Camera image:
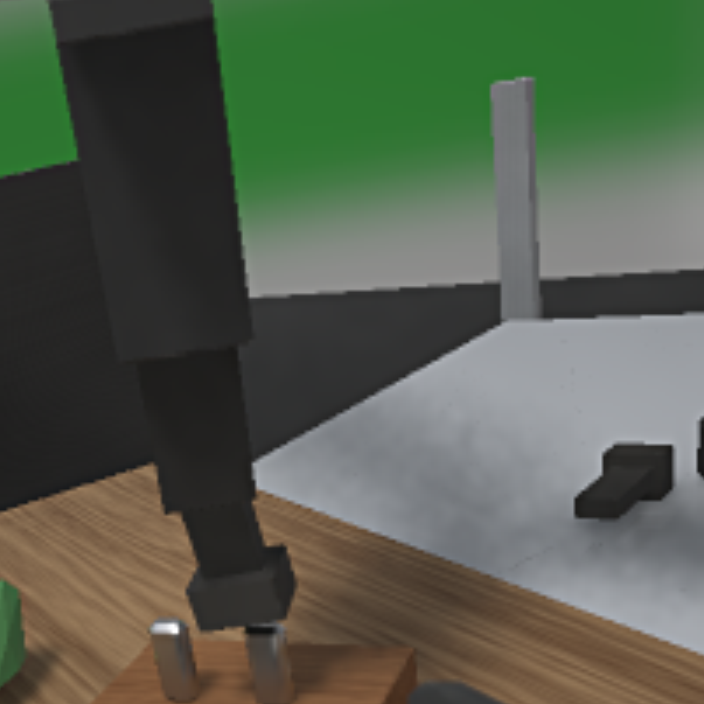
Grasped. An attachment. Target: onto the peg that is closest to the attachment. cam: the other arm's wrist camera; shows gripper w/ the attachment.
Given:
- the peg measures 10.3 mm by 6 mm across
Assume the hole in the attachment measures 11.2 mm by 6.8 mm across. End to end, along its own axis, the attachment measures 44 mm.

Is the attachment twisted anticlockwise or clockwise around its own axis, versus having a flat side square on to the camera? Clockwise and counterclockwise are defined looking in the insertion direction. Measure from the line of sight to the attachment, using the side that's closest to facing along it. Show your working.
Across its leading end, its midline runs from x=206, y=615 to x=292, y=602
Square to the camera, that would run from x=205, y=623 to x=292, y=594
So it's rolled about 20° clockwise
Answer: Clockwise
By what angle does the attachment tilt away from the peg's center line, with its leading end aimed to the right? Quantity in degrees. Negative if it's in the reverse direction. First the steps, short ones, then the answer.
Leading end at x=249, y=608
20 mm back along its center line: x=224, y=533
If it were straight, that would be at x=235, y=529
The difference has a component of 11.3 px to the left
At about 4.41 px/mm, that's 11.3 / 4.41 = 2.6 mm
Its rear end leans asin(2.6 / 20) = 7° that way, so its leading end points to the right
Answer: 7
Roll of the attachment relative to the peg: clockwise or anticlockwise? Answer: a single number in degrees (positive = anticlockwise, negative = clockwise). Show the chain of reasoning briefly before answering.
Across its leading end, its midline runs from x=206, y=615 to x=292, y=602
Matched to the peg, that would run from x=209, y=611 to x=290, y=606
So it's rolled about 10° anticlockwise
Answer: 10
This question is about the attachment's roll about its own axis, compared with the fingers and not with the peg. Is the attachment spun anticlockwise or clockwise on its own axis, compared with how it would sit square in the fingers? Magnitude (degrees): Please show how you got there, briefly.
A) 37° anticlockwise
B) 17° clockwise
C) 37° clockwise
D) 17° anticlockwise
Across its leading end, its midline runs from x=206, y=615 to x=292, y=602
Square in the fingers, that would run from x=205, y=621 to x=292, y=595
So it's rolled about 17° clockwise
Answer: B
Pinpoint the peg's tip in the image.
x=262, y=623
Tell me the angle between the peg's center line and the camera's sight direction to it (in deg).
66
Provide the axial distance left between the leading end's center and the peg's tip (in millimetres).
4.3
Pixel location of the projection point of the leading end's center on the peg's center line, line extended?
x=260, y=607
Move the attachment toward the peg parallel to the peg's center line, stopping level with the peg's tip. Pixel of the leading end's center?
x=251, y=625
